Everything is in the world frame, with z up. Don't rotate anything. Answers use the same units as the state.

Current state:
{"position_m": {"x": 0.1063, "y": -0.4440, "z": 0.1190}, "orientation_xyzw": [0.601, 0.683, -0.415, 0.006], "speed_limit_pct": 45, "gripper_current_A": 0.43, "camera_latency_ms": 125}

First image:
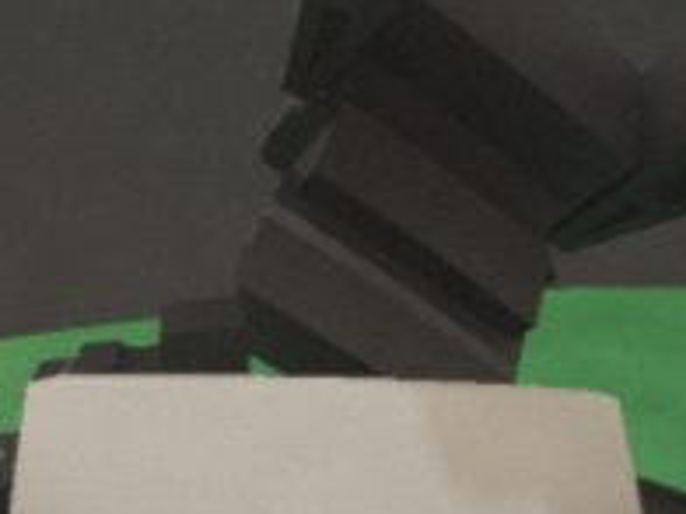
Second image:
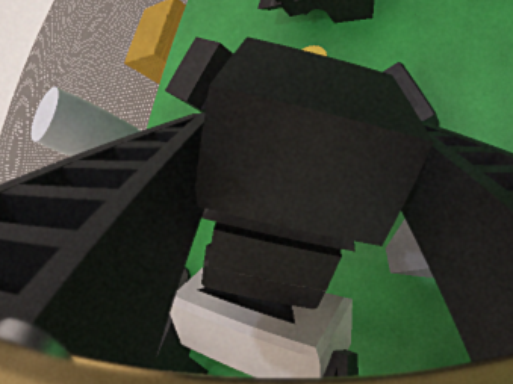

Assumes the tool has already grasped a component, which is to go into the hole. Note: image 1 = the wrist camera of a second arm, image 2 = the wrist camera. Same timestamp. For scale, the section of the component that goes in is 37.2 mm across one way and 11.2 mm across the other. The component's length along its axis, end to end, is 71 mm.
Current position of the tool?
{"x": 0.1063, "y": -0.4440, "z": 0.1190}
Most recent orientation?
[0.601, 0.683, -0.415, 0.006]
